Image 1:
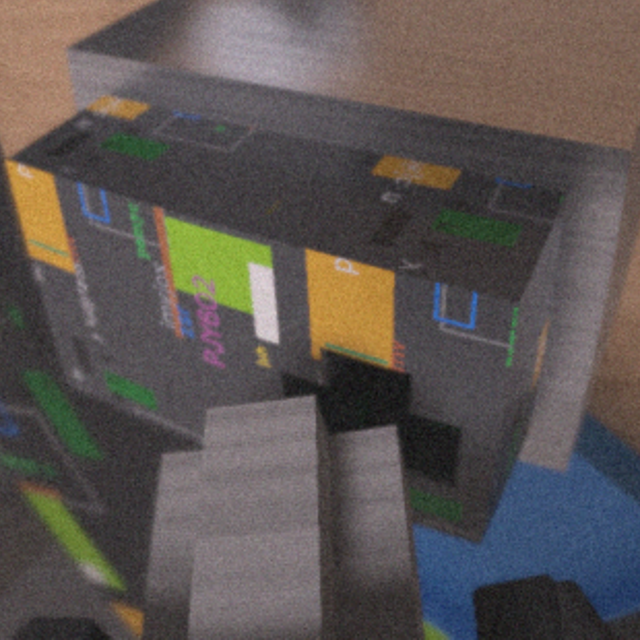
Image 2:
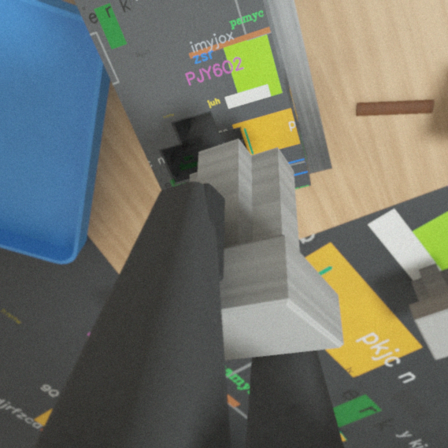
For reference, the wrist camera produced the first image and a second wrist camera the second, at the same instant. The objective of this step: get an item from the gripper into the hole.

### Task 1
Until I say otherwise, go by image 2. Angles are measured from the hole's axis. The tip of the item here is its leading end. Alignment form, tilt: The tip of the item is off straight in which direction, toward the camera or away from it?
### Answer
The tip is off straight by 27° toward the camera.
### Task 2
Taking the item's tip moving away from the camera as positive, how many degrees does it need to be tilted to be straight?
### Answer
27°
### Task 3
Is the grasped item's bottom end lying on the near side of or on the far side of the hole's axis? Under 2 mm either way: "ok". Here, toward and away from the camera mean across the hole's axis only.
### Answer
near side
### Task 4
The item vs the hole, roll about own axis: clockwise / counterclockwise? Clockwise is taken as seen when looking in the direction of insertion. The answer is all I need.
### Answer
counterclockwise
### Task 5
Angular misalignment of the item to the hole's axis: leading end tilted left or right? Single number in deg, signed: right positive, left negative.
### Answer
-11
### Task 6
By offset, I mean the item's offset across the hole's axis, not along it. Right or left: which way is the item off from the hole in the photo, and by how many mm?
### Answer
Right, 11.7 mm
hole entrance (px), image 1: [365, 430]
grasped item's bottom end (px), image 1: [287, 470]
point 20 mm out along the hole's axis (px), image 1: [300, 531]
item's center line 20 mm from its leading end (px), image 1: [287, 621]
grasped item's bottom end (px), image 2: [241, 172]
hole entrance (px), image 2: [206, 157]
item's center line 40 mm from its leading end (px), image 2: [241, 308]
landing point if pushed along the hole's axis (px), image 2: [246, 144]
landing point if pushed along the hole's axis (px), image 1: [362, 361]
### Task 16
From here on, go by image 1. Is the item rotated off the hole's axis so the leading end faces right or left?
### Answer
left
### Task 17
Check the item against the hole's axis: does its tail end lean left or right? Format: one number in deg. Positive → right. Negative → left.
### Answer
28
